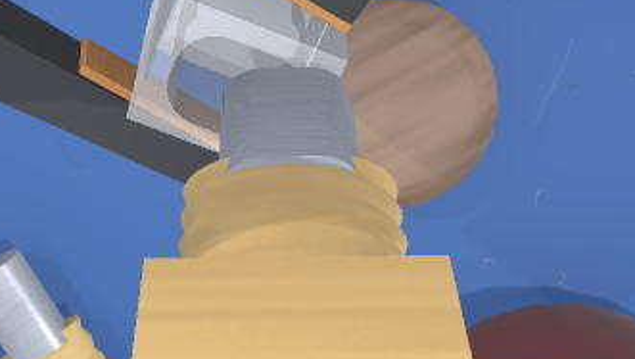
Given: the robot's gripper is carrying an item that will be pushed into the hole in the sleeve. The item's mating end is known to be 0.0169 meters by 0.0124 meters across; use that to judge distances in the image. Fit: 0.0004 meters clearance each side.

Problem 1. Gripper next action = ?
Turn the item 23° clockwise, as seen from its tail end. Shift the item 6.7 mm left and 1.8 mm to the near side. Then push it straight in.
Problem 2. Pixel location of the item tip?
(286, 109)
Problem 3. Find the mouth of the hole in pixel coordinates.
(236, 91)
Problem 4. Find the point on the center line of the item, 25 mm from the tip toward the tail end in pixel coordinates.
(290, 198)
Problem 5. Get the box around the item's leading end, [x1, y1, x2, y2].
[224, 67, 348, 150]
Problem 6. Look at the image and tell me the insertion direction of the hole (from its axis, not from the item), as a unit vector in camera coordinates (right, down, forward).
[0.01, -0.46, 0.89]
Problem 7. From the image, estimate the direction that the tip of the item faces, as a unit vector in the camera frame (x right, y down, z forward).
[-0.02, -0.44, 0.90]
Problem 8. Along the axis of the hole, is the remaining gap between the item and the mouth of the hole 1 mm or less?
yes
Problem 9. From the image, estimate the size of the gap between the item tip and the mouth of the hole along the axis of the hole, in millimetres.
0.8
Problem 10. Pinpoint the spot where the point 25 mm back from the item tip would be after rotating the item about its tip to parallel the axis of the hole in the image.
(285, 203)
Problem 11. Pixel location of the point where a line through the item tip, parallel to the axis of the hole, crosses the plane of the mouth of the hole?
(286, 107)
